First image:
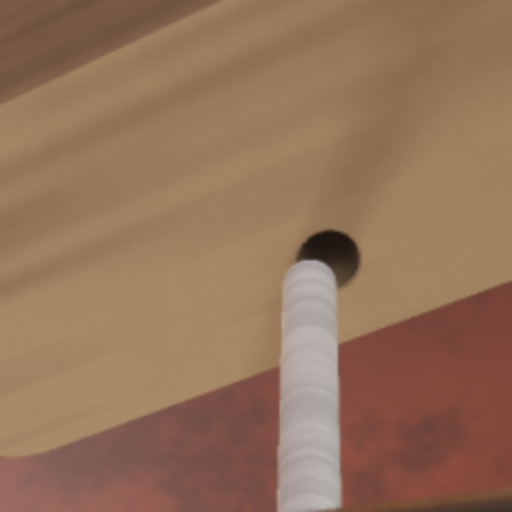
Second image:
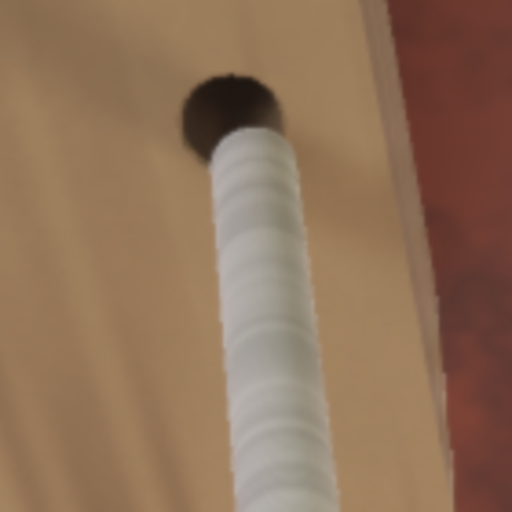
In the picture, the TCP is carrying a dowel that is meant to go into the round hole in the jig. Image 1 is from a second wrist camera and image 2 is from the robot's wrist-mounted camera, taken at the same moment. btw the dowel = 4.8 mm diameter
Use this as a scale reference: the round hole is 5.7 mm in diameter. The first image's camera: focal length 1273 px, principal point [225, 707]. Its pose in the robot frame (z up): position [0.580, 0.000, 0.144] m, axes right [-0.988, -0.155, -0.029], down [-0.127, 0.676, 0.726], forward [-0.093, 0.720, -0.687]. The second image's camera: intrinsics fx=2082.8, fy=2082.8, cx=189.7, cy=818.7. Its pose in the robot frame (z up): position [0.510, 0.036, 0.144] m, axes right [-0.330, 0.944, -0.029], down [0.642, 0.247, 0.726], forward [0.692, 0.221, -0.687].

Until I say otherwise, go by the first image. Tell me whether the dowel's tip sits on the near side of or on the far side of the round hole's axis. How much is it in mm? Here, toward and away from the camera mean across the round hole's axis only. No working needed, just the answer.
far side, 1.4 mm
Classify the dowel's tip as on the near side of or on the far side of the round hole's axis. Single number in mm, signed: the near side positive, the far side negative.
-1.4
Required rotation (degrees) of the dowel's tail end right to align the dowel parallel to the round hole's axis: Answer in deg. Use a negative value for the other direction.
+1
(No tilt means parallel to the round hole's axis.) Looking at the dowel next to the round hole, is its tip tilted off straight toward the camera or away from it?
Its tip is tilted off toward the camera.
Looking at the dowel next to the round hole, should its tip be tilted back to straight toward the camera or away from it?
Its tip should be tilted back away from the camera.
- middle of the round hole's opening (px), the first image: [328, 261]
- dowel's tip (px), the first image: [309, 284]
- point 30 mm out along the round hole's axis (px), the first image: [339, 457]
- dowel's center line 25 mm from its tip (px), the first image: [309, 462]
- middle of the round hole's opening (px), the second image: [232, 123]
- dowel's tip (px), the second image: [253, 166]
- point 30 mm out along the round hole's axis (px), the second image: [222, 443]
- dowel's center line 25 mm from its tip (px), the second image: [280, 440]
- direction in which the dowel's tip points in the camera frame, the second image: [-0.03, -0.74, 0.67]
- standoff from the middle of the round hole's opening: 1.2 mm
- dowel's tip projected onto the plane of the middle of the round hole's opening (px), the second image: [253, 155]
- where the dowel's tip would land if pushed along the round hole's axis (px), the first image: [309, 277]
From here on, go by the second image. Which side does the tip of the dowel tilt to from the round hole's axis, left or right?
left
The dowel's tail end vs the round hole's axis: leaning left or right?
right
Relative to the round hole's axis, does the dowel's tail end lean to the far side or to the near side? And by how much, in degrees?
far side, 1°
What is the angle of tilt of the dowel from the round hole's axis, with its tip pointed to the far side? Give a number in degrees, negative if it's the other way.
-1
